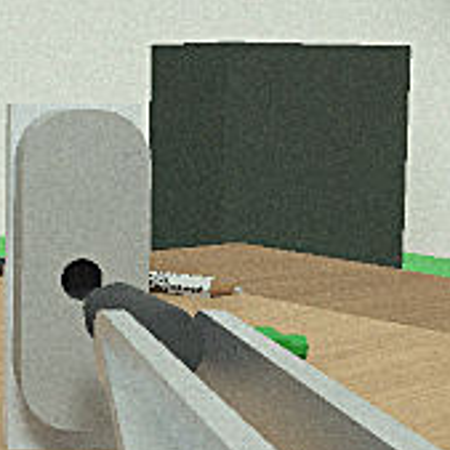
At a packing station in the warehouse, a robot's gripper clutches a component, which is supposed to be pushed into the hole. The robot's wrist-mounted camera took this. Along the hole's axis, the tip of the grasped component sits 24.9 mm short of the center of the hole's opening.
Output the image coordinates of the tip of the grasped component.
(103, 307)
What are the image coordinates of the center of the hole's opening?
(82, 279)
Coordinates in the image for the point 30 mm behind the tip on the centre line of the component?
(156, 339)
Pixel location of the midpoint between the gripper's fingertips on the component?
(154, 337)
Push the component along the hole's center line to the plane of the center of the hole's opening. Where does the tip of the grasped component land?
(73, 280)
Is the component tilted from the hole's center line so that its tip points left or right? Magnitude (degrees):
Left, 1°
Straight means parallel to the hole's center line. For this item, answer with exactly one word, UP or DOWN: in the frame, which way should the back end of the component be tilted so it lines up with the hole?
DOWN
